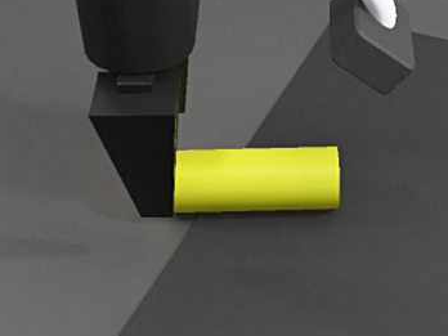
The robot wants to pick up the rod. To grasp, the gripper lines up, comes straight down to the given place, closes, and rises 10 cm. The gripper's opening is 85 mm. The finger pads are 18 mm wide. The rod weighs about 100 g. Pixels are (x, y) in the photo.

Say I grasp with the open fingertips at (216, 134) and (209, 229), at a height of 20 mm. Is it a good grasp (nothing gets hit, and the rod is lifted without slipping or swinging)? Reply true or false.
true
